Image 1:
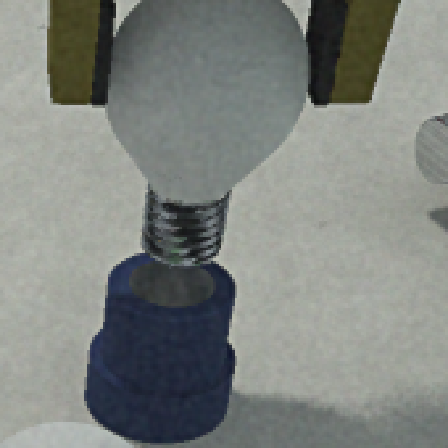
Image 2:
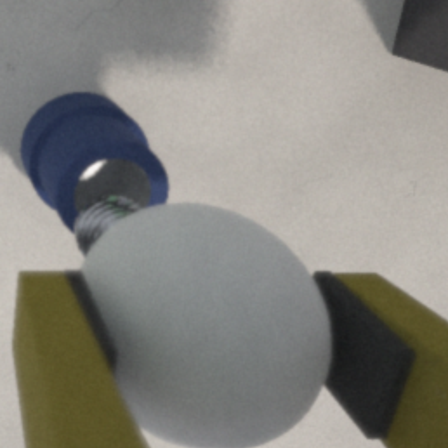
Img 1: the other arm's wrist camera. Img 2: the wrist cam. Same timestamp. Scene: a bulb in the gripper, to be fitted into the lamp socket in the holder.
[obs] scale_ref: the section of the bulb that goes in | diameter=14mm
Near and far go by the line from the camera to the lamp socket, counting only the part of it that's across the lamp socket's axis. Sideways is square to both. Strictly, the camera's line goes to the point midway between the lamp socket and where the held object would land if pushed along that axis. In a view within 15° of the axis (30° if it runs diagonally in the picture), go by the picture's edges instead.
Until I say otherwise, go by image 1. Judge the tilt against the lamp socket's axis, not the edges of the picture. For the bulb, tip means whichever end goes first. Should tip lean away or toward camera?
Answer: toward

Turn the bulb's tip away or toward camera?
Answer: toward

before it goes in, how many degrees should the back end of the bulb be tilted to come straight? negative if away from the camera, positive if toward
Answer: -7°

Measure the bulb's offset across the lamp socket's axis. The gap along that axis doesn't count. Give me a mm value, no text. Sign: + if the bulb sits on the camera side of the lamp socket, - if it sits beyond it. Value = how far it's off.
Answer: -5.0

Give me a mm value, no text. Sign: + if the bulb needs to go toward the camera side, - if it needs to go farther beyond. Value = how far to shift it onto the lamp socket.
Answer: 5.0

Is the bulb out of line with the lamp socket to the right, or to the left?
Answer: right
